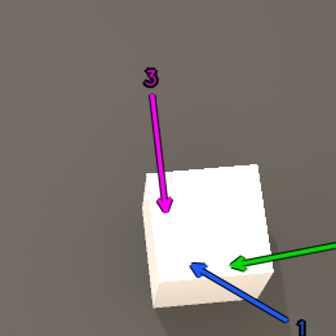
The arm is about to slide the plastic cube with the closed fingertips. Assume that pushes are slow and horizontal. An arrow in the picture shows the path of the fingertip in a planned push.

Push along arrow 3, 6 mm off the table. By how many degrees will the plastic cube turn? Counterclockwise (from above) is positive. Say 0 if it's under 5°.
10

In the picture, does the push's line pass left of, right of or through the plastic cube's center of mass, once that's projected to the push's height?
Left of it

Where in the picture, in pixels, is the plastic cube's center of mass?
(203, 238)

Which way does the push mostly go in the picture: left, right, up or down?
down
